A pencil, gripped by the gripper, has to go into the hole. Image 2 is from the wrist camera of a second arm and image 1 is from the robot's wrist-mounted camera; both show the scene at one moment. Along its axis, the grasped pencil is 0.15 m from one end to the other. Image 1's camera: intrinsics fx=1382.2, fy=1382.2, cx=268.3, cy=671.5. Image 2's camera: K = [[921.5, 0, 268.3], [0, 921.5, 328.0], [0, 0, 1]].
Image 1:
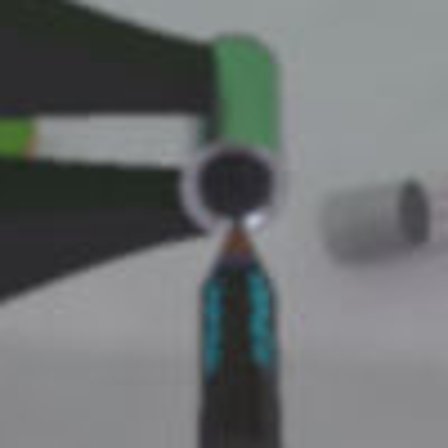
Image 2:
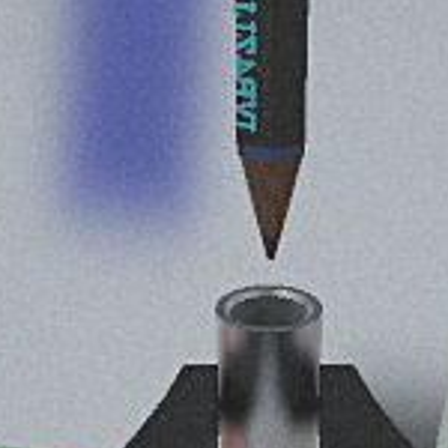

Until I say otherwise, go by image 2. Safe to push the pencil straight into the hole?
Yes. It's lined up and straight, so push it straight in.
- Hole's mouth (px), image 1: (235, 189)
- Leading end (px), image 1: (237, 220)
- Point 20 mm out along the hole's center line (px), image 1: (236, 266)
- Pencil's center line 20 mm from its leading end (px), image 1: (238, 301)
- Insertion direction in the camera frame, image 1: [-0.02, -0.78, 0.63]
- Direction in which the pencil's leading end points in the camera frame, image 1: [-0.02, -0.78, 0.63]
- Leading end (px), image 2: (270, 258)
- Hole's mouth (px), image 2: (269, 307)
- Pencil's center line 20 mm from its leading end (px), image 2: (271, 126)
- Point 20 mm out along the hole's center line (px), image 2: (269, 181)
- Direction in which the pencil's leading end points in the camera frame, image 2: [0.00, 0.89, 0.46]
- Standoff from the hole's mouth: 7.9 mm
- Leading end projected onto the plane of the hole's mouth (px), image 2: (270, 306)
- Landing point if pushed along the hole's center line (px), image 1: (236, 190)
